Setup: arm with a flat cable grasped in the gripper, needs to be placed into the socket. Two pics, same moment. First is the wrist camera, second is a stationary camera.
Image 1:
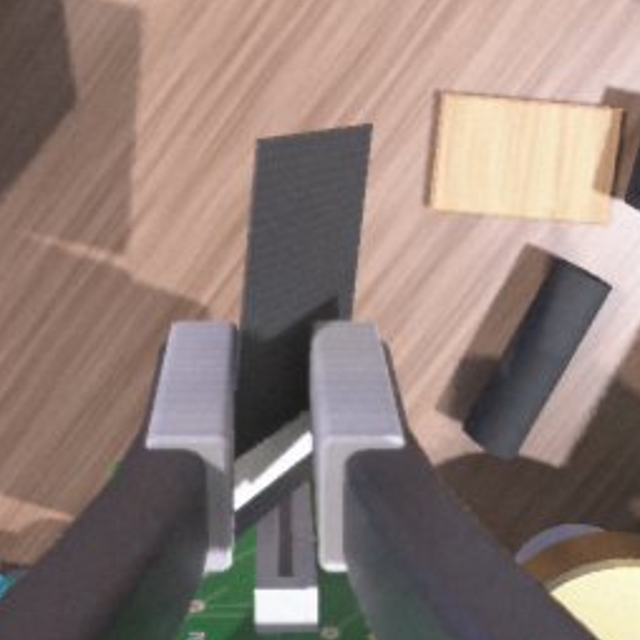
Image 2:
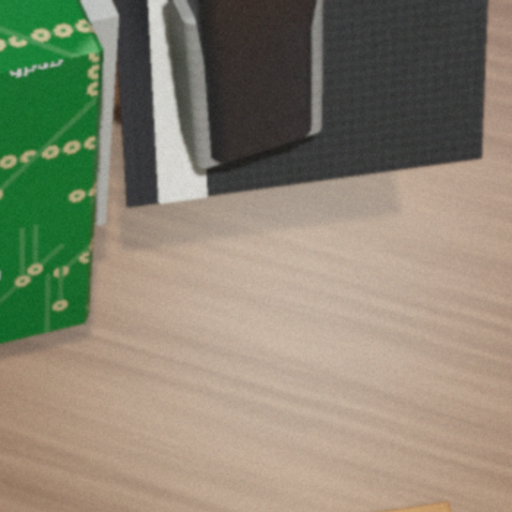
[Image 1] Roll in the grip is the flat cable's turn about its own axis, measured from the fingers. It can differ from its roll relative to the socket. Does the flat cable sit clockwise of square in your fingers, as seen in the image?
Yes
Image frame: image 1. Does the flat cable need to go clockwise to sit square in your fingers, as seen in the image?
No
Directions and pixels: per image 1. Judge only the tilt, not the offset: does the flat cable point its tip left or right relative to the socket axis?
left
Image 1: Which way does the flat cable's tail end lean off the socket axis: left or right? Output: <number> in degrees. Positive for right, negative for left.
7
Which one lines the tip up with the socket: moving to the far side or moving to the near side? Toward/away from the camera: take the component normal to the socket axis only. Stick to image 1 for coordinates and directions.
far side
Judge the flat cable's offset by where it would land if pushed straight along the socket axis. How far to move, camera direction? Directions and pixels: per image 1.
2 mm away from the camera.
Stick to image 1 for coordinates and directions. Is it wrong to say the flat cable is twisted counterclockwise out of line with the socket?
Yes
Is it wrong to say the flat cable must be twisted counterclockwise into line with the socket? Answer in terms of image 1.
No
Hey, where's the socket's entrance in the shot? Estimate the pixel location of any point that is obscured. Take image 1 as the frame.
x=284, y=504
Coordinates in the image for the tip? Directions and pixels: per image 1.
x=284, y=497
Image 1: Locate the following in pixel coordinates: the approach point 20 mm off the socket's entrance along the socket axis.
x=279, y=348
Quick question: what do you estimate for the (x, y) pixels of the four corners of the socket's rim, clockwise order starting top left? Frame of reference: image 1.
x=277, y=449, x=288, y=449, x=293, y=575, x=278, y=575
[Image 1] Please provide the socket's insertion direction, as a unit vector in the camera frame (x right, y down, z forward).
[0.03, 0.99, 0.14]
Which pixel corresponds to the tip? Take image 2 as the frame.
x=119, y=93
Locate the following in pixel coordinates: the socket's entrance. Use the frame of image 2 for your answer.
x=103, y=108
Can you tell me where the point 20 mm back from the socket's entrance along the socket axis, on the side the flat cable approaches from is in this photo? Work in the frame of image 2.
x=259, y=73
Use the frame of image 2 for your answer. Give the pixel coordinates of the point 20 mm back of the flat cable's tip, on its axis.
x=283, y=71
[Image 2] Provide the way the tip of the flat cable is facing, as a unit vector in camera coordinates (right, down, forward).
[-0.99, 0.14, -0.06]
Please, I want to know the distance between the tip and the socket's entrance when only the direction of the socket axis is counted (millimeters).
2
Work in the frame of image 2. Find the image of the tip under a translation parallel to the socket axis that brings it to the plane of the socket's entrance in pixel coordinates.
x=103, y=96
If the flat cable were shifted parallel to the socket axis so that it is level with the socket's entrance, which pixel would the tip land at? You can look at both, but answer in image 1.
x=284, y=512
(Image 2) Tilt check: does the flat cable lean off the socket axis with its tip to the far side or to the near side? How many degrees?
5° to the far side
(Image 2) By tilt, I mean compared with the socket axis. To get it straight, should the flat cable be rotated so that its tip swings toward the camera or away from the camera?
Toward the camera
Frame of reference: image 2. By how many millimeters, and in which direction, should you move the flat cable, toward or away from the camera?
1 mm away from the camera
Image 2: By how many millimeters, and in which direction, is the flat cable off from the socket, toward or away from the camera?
1 mm toward the camera
